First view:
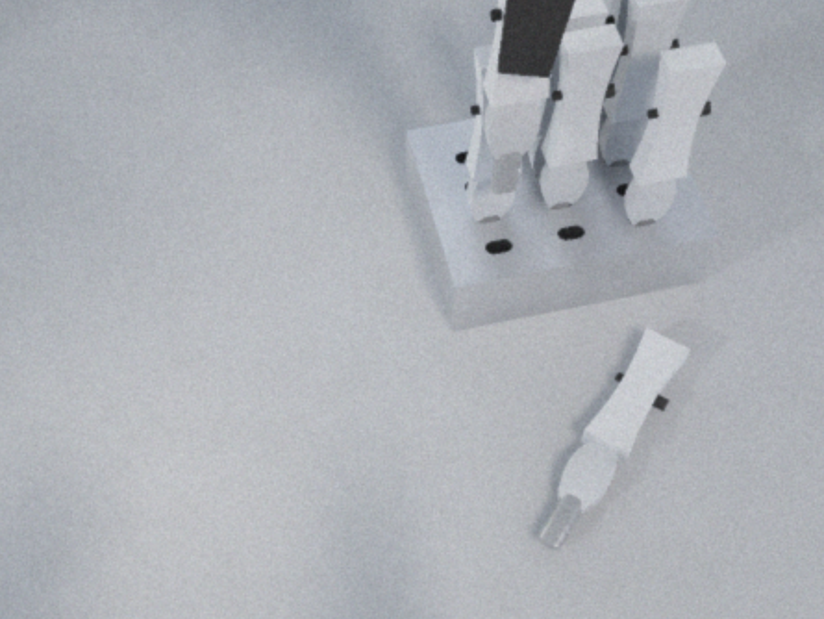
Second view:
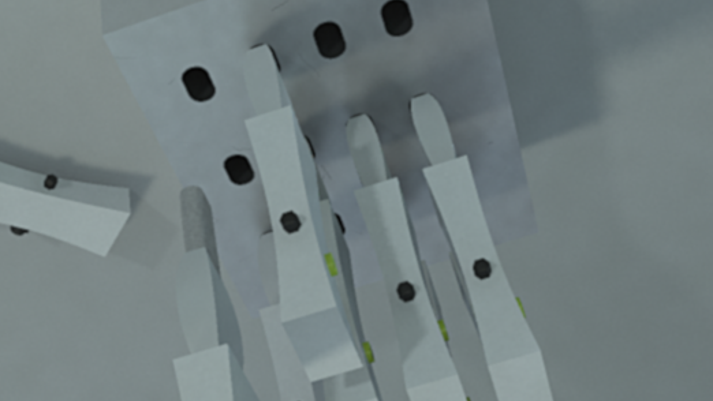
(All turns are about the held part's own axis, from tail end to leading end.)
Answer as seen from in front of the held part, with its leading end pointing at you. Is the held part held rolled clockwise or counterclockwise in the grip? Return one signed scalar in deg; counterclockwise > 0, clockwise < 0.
-18
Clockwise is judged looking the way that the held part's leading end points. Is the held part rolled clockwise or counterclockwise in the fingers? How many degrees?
18° counterclockwise
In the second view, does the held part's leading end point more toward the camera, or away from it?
Away
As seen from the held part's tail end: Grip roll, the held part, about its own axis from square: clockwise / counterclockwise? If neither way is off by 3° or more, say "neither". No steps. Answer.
Counterclockwise
